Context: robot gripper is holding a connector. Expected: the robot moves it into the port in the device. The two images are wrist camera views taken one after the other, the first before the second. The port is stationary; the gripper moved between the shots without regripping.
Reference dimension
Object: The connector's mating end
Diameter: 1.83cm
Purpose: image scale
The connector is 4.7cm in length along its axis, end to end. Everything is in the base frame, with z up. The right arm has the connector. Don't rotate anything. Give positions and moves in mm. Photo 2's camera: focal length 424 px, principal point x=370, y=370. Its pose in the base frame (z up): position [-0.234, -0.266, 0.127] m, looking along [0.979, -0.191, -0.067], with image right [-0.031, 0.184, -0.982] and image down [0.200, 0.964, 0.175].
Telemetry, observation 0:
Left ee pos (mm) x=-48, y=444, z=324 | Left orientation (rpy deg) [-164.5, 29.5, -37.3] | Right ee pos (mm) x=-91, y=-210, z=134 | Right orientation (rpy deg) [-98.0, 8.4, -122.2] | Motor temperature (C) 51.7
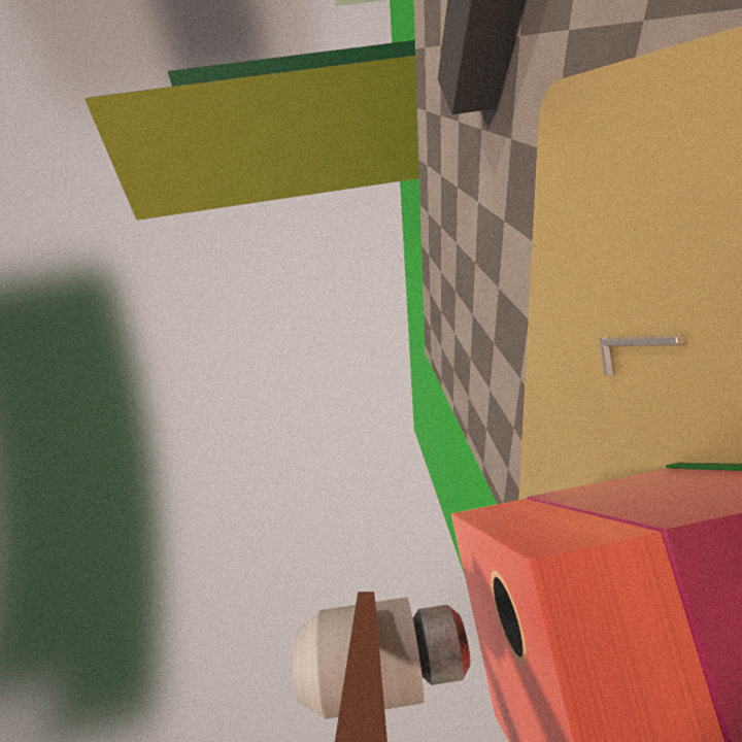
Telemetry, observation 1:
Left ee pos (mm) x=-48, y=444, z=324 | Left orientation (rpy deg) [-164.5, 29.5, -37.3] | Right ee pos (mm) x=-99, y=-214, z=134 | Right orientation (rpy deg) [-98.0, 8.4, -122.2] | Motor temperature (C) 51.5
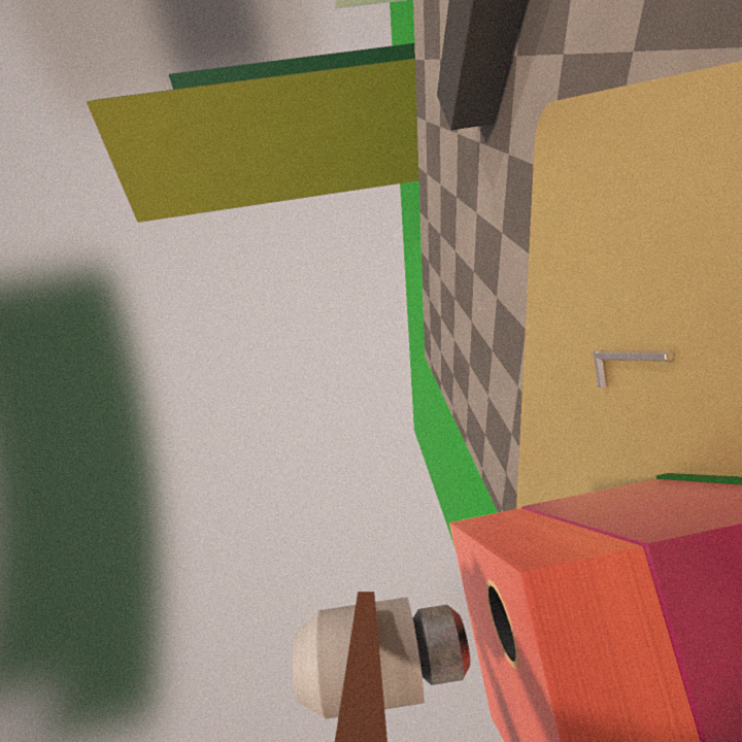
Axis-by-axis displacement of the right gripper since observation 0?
x=-8, y=-4, z=0
